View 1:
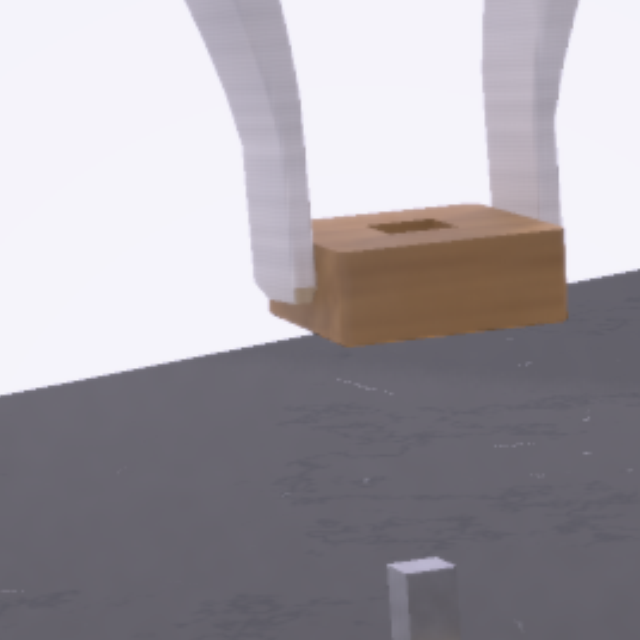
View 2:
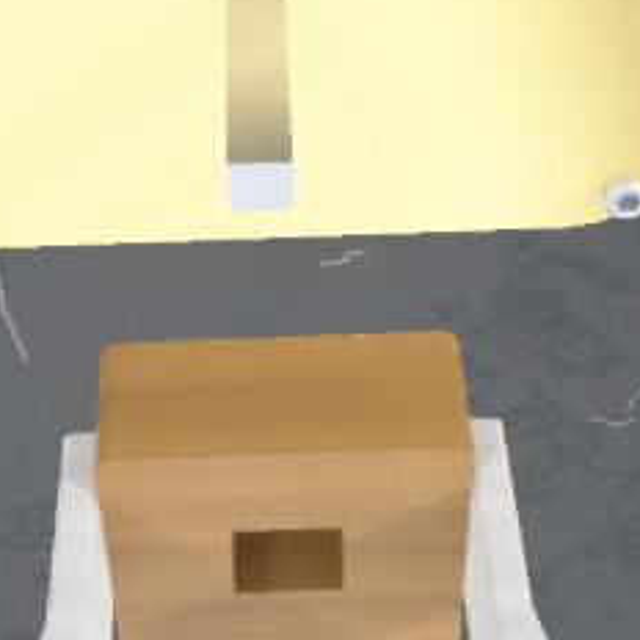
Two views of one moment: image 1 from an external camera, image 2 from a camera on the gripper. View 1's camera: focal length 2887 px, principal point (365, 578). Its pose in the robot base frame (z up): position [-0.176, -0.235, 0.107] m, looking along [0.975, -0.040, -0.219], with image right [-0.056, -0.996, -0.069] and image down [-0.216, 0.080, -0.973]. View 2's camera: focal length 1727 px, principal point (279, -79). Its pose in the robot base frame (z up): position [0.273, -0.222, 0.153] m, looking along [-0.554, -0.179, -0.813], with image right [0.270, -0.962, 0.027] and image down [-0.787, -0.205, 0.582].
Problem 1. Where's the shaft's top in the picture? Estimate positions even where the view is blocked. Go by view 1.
(421, 565)
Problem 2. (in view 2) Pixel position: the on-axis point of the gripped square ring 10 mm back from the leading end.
(287, 552)
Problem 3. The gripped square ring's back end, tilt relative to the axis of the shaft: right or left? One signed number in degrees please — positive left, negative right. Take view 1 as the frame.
-1
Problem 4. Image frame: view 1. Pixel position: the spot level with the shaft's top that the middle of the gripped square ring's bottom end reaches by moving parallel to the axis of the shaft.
(431, 563)
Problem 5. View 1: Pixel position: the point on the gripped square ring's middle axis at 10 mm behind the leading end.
(411, 232)
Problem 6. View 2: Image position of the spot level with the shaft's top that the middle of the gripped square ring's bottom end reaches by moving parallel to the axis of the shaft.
(274, 186)
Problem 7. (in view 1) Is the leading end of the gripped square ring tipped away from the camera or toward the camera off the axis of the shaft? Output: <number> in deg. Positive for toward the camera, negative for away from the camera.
-2
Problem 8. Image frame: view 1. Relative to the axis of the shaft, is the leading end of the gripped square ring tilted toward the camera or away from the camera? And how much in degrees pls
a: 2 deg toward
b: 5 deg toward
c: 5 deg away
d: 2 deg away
d
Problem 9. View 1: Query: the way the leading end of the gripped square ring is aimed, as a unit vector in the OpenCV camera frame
[0.05, 0.96, 0.26]
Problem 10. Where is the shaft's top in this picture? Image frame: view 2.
(260, 187)
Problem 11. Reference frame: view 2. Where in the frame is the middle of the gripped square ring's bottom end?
(283, 442)
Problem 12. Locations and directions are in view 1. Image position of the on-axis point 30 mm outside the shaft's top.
(404, 316)
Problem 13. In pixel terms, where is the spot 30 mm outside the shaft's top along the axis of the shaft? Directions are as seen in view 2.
(267, 445)
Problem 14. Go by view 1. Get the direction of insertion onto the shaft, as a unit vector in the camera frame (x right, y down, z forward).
[0.07, 0.97, 0.22]
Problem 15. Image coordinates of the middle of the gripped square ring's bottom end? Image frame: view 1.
(415, 317)
